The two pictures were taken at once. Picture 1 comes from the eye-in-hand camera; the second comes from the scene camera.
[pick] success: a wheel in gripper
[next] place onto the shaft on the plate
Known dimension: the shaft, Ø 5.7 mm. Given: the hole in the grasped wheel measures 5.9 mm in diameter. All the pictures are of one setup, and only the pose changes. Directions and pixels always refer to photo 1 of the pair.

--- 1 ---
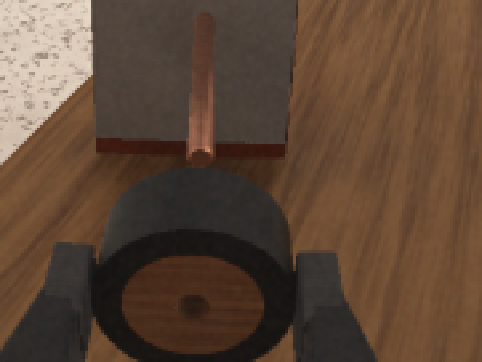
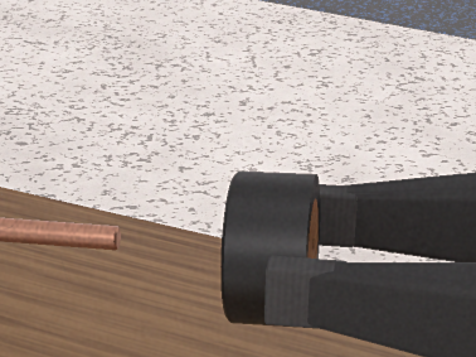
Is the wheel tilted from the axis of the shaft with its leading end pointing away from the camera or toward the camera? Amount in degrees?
away, 2°
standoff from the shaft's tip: 26.8 mm

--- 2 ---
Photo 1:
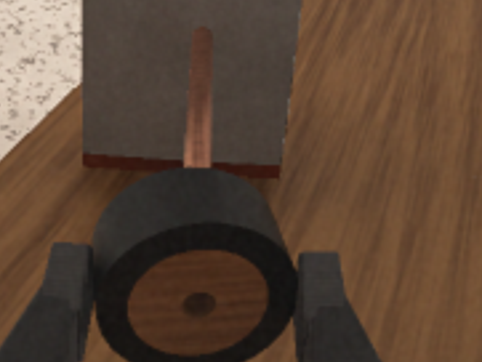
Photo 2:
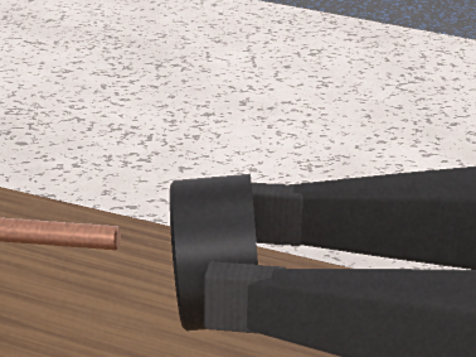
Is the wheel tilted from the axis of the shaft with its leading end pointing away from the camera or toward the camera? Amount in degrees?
away, 5°
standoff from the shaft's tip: 14.1 mm
